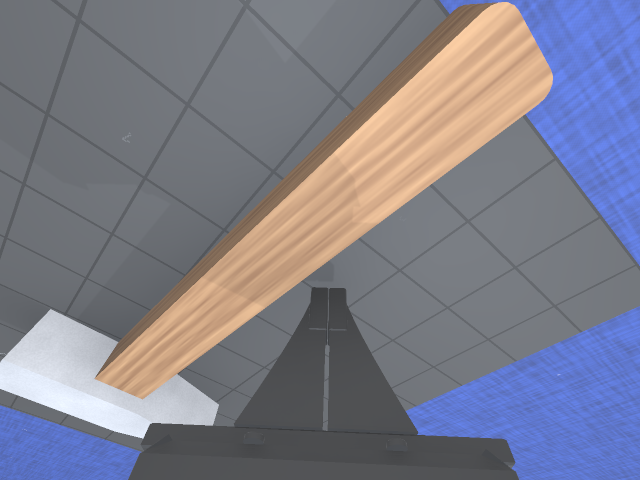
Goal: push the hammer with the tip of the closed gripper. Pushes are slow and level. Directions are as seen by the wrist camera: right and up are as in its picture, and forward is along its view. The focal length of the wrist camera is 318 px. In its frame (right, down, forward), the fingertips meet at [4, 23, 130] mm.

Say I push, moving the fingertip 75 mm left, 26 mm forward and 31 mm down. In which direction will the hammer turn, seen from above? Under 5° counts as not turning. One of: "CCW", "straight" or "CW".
CCW

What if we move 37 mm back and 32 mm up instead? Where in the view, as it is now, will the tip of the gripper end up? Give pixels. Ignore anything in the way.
[333, 207]

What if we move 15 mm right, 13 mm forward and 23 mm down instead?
[360, 342]

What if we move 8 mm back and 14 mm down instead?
[329, 335]

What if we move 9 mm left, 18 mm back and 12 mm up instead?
[305, 270]

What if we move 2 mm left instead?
[323, 294]
